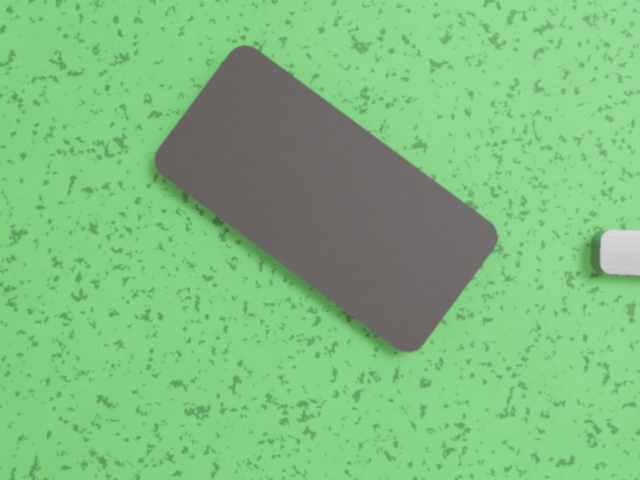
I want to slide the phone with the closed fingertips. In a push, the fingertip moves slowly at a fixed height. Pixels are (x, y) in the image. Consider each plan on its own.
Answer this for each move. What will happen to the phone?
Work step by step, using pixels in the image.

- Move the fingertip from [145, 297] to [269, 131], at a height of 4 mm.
Center of mass: [326, 199]
Looking along the push, its line passes 37 mm left of the center of mass.
Pushing on the left turns it clockwise.
Answer: It slides, and turns clockwise by about 30° (seen from above).

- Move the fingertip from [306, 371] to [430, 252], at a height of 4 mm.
Center of mass: [326, 199]
Looking along the push, its line passes 48 mm right of the center of mass.
Pushing on the right turns it counterclockwise.
Answer: It slides, and turns counterclockwise by about 30° (seen from above).
